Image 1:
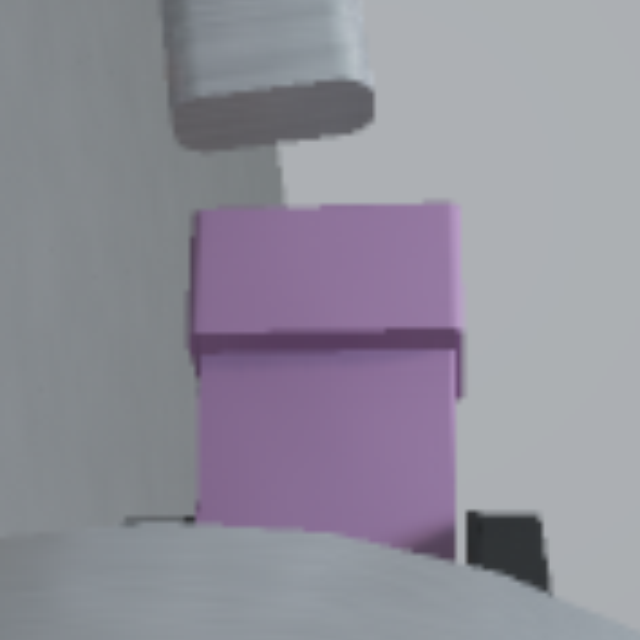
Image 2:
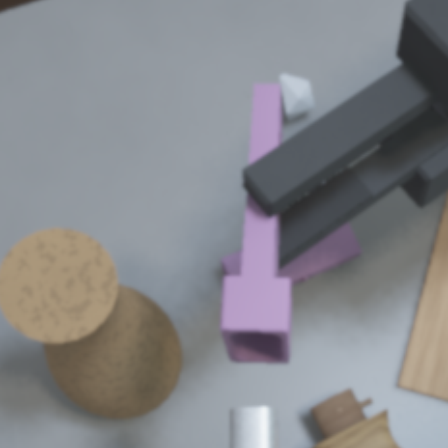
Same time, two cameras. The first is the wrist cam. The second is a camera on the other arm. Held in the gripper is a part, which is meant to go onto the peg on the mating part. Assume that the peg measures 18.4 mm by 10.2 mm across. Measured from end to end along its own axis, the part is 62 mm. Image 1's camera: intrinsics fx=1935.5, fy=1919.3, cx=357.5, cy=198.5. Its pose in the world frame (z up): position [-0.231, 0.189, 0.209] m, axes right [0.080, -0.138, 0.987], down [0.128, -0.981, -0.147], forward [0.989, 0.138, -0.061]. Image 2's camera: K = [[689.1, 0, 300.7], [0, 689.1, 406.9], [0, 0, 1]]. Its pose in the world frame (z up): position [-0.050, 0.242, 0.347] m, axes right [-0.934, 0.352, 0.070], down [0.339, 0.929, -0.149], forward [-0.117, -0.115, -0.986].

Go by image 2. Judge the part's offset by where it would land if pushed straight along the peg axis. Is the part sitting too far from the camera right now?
No
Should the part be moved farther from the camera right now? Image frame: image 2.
Yes
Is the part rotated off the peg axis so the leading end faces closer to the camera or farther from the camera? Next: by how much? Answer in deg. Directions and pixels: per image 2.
7 degrees closer
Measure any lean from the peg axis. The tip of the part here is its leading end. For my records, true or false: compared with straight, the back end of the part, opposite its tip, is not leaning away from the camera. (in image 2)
False
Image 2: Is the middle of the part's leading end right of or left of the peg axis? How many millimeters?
1 mm right
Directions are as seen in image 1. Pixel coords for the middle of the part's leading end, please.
x=330, y=244
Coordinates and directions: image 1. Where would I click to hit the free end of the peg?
x=273, y=116
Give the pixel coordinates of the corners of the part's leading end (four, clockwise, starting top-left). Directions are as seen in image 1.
x=190, y=207, x=460, y=200, x=461, y=280, x=211, y=286
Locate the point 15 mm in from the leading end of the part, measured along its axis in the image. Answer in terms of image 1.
x=329, y=401
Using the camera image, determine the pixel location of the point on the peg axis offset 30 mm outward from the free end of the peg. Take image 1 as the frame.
x=309, y=421
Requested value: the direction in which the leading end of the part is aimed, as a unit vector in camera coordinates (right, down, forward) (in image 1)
[0.00, -0.86, 0.50]
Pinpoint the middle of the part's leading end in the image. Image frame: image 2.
x=257, y=348
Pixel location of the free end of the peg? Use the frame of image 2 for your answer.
x=255, y=412
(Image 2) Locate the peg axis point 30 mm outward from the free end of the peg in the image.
x=254, y=284
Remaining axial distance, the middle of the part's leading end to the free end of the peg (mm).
14 mm
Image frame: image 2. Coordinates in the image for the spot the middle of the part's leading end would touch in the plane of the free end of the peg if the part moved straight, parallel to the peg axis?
x=257, y=410
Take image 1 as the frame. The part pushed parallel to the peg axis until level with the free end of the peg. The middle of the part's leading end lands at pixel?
x=313, y=107
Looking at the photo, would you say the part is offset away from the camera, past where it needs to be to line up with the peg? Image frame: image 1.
No
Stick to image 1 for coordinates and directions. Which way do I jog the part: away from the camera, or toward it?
away
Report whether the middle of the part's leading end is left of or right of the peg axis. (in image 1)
right
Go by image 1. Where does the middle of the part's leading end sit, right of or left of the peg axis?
right
